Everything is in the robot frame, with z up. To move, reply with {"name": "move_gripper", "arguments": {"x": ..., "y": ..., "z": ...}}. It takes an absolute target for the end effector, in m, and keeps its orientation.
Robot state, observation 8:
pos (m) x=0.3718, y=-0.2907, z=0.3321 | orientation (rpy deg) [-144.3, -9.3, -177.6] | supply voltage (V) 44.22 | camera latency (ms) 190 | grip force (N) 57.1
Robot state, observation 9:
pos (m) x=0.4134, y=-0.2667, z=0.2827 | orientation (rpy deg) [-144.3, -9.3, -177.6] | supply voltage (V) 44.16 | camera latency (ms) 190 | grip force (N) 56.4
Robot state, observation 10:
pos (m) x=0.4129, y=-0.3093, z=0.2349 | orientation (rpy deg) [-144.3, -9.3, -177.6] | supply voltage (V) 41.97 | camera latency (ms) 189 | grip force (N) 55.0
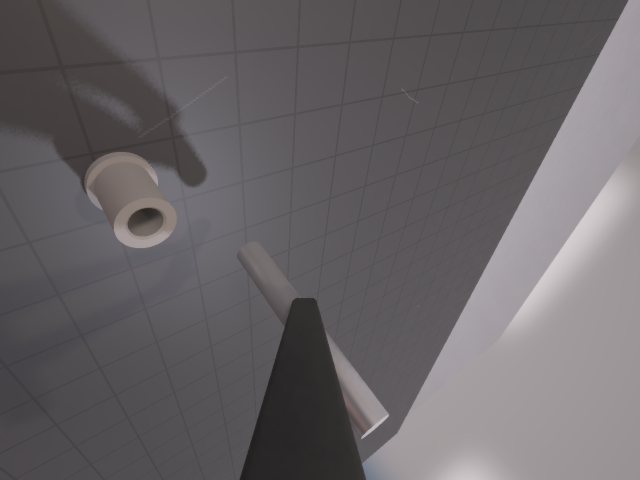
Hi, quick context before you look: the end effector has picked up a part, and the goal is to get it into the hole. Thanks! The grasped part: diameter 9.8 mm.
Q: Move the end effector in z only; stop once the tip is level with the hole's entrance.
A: {"name": "move_gripper", "arguments": {"x": 0.4129, "y": -0.3093, "z": 0.2303}}
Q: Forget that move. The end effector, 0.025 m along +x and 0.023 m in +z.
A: {"name": "move_gripper", "arguments": {"x": 0.4379, "y": -0.3093, "z": 0.2579}}
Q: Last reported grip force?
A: 55.0 N
